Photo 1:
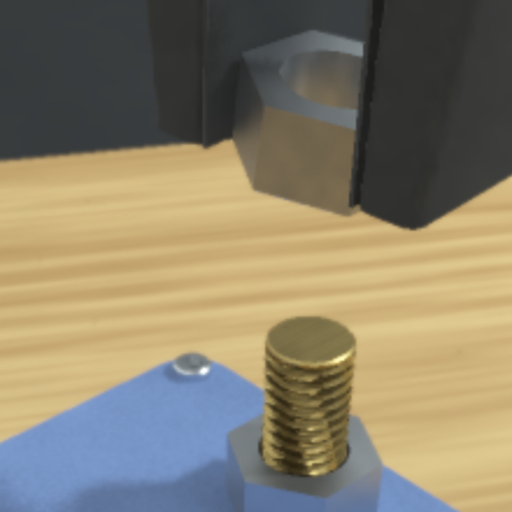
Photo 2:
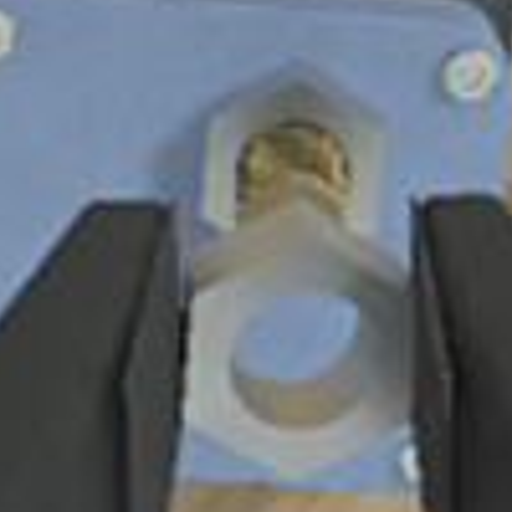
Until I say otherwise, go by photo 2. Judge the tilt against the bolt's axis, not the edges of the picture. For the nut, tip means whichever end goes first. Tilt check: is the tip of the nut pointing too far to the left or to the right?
left
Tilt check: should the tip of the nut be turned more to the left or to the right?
right
